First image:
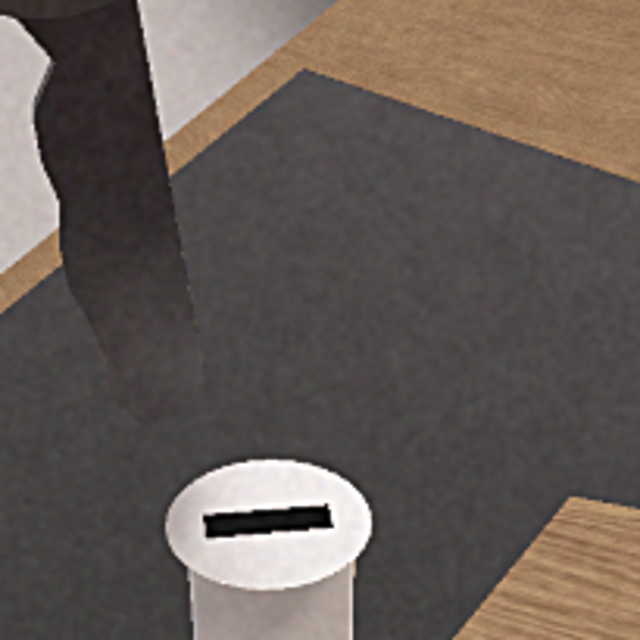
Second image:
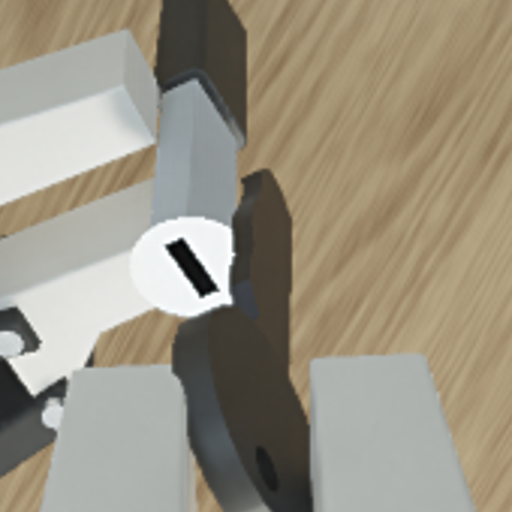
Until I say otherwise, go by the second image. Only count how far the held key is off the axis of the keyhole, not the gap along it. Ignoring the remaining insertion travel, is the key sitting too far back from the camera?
No.
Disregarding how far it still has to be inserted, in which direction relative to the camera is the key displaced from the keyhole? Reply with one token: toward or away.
toward
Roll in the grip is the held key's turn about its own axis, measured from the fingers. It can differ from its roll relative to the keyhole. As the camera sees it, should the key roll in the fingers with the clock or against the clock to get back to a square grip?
with the clock
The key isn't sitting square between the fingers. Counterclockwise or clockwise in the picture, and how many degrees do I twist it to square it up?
Clockwise, 26°
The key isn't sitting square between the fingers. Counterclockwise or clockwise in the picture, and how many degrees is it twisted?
Counterclockwise, 26°
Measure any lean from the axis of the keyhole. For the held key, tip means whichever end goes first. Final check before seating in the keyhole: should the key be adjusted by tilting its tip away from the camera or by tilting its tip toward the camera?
It should be adjusted by tilting its tip 5° toward the camera.
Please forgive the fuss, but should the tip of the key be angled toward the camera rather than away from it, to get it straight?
Yes
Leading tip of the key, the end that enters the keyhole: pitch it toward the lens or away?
Toward the lens
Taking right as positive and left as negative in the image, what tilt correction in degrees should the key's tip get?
-2°
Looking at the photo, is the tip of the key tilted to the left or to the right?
To the right.
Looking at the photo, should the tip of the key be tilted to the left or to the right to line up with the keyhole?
To the left.
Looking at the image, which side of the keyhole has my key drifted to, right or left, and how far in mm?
Right, 8.3 mm
